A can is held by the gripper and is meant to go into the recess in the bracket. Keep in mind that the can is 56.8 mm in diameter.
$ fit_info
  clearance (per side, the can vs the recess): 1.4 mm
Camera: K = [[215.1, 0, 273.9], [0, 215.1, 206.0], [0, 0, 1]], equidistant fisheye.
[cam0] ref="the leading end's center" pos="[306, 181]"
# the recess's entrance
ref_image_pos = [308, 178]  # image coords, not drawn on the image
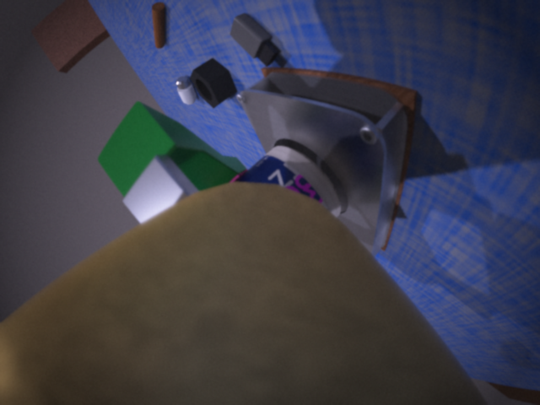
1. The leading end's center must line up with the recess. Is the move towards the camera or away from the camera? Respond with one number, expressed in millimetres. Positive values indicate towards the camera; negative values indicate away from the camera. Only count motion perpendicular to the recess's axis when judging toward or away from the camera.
1.9

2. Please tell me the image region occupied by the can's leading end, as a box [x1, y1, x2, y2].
[276, 146, 340, 212]

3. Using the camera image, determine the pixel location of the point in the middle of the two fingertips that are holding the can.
[270, 212]

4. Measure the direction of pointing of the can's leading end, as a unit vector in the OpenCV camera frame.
[0.71, -0.68, 0.18]

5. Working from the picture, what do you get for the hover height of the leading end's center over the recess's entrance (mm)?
1.5 mm

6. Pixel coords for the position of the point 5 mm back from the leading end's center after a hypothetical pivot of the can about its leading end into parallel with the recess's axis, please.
[300, 186]

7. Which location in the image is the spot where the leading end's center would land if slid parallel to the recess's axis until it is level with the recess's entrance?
[307, 179]

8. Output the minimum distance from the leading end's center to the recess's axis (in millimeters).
1.9 mm
